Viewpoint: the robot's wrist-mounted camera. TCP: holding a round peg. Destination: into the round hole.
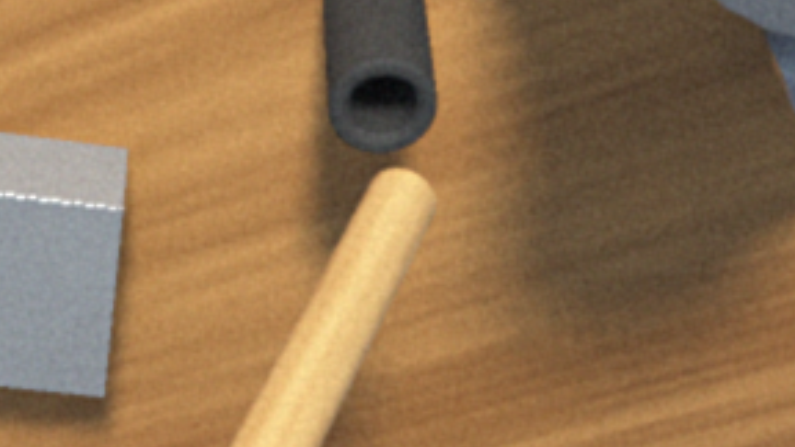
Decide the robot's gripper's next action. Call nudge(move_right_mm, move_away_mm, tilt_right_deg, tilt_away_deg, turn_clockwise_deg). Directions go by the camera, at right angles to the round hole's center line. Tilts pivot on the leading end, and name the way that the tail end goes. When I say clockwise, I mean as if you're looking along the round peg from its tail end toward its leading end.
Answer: nudge(-1.2, -0.2, 21, 2, 0)
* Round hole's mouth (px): (383, 109)
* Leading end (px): (403, 196)
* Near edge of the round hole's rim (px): (380, 79)
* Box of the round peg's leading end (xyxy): [370, 167, 437, 225]
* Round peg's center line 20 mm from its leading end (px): (332, 334)
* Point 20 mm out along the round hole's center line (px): (394, 237)
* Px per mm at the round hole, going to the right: 10.1
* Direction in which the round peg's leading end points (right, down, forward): [0.36, -0.73, 0.57]
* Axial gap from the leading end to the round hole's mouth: 14 mm
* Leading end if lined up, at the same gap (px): (390, 196)
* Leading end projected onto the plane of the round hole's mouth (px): (395, 109)
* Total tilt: 21°
